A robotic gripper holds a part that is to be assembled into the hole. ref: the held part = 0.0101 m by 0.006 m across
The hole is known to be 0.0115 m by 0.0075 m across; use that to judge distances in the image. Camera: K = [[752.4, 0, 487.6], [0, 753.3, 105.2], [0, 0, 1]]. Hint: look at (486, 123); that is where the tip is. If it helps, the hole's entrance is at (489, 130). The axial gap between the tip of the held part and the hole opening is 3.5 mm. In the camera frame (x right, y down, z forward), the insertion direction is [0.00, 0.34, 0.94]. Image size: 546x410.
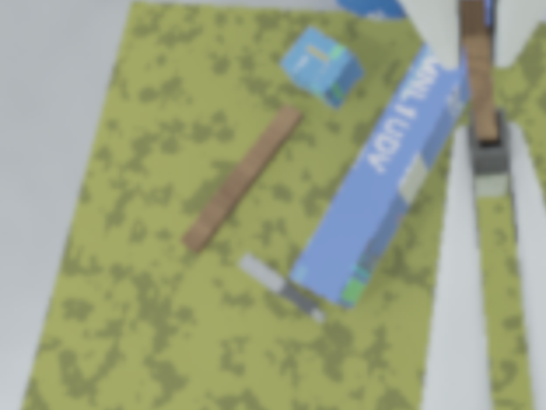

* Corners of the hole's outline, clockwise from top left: (476, 114), (498, 113), (502, 146), (479, 148)
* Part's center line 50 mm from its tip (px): (479, 65)
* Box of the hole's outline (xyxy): [476, 113, 502, 148]
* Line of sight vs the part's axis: 18°
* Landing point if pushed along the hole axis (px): (486, 126)
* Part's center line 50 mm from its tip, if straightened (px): (485, 61)

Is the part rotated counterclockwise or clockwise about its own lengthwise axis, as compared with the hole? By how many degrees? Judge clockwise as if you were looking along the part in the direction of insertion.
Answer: Unclear from this view: probably between 15° clockwise and 13° counterclockwise. A closer look or another angle would help.

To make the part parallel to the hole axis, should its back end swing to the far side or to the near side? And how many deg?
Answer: Far side, 1°

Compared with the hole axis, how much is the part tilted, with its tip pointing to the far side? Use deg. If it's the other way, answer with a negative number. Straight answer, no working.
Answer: 1

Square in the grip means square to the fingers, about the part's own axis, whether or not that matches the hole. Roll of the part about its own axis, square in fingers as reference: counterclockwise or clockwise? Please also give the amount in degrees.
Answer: Can't tell exactly from this view: somewhere between 10° clockwise and 18° counterclockwise. A closer look or another angle would help.

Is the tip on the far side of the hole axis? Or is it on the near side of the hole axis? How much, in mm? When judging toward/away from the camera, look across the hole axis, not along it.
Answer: Far side, 1.3 mm
